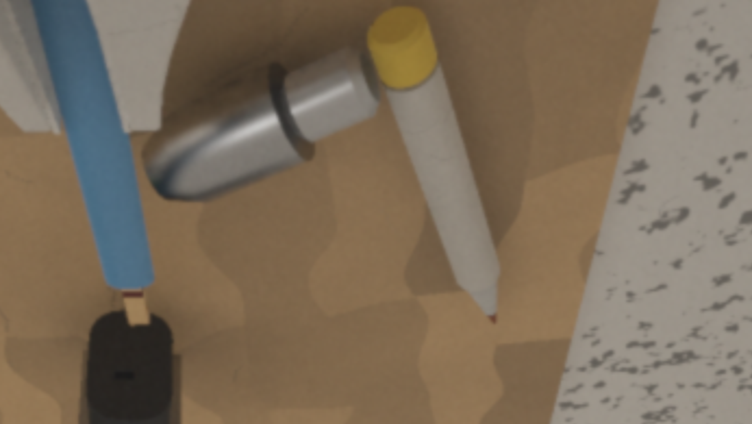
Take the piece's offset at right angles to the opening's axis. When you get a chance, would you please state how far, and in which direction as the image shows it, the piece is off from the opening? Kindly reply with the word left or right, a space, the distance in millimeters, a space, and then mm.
right 3.3 mm
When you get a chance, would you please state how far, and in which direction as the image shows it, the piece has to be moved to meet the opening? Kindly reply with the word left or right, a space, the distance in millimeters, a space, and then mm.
left 3.3 mm
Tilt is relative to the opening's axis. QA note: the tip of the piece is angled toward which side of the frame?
Right
